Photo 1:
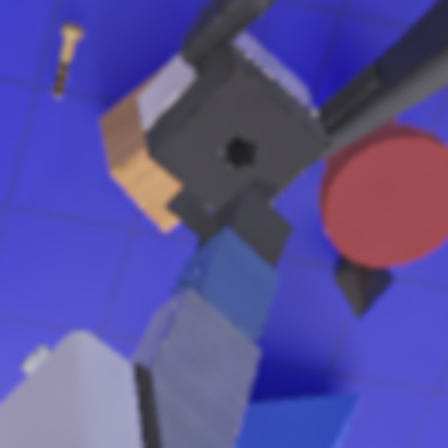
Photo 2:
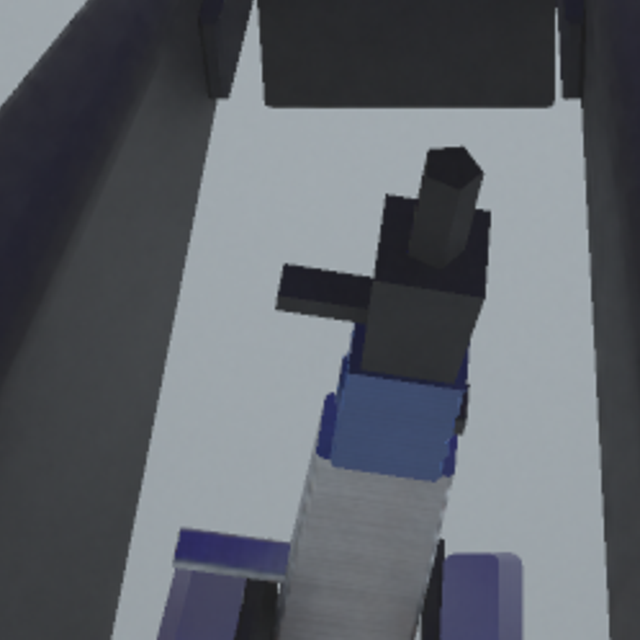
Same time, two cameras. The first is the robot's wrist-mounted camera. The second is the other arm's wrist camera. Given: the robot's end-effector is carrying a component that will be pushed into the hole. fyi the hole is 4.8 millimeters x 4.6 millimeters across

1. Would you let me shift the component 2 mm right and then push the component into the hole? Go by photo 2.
No. That move goes the wrong way. Swing the component's rear end 10° right and 16° closer to the camera, pivoting on its tip. Move the component 2 mm left. Then push it straight in.

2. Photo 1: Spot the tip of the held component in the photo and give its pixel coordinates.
(262, 191)

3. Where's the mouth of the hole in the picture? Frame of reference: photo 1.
(239, 153)

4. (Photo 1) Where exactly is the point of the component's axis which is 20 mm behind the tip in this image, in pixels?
(230, 273)

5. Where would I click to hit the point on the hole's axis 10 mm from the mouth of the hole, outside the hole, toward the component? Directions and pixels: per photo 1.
(249, 185)

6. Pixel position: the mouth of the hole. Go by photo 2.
(417, 44)

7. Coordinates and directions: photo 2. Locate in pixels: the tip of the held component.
(452, 166)

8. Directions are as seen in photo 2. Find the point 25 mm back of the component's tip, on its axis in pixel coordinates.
(401, 381)

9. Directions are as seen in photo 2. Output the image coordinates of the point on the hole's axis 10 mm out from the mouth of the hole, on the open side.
(420, 174)

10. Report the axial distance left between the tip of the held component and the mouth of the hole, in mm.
9

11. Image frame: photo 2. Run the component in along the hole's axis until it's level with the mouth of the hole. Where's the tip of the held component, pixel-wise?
(450, 46)

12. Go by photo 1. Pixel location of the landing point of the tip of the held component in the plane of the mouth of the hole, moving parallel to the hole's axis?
(253, 161)
